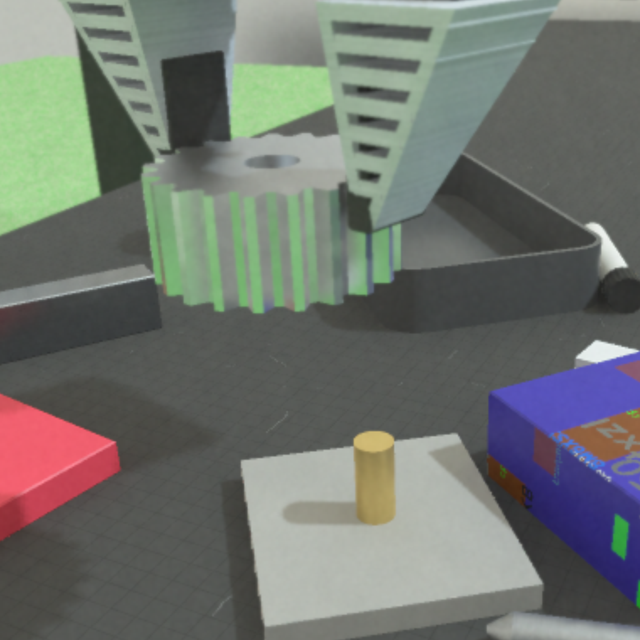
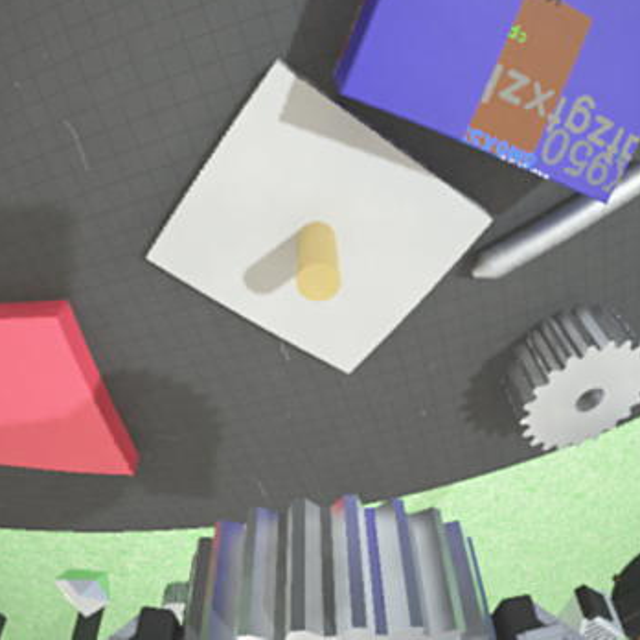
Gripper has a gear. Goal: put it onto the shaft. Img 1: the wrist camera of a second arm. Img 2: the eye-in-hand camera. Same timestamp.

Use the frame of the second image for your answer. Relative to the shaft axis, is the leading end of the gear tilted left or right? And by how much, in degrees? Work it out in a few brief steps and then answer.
Leading end at [333, 568]
10 mm back along its center line: [335, 611]
If it were straight, that would be at [335, 611]
The difference has a component of 0.0 px left
At about 5.31 px/mm, that's 0.0 / 5.31 = 0.0 mm
Its rear end leans asin(0.0 / 10) = 0° that way
=> 0°
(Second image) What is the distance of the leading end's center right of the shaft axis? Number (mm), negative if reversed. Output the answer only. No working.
0.3
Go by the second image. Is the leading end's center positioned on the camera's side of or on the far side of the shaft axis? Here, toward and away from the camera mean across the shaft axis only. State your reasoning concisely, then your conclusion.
The second image: leading end at [333, 568], shaft at [318, 282]
The first image: leading end at [279, 265], shaft at [373, 441]
Let g be the gap along the axis, d the offset away from the second image's camera, and s the offset to the right in the second image
s ≈ 0.3 mm
In the second image it looks 59.2 mm out along the axis: 0.53 g + 0.85 d = 59.2
In the first image it looks 40.4 mm out along the axis: 0.86 g - 0.39 d - 0.33 s = 40.4
Solving: g = 61.3 mm, d = 31.4 mm
=> Far side
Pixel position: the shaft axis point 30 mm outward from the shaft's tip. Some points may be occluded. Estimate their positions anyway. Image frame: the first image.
[370, 343]
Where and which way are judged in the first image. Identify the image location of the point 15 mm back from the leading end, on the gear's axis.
[274, 201]
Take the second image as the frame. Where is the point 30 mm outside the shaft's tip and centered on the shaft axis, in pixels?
[322, 360]
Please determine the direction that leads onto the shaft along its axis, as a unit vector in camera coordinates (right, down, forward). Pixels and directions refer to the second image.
[0.00, -0.37, 0.93]
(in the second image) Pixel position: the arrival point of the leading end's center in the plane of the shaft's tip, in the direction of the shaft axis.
[324, 375]
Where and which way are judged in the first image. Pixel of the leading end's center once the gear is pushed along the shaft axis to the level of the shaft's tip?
[295, 491]
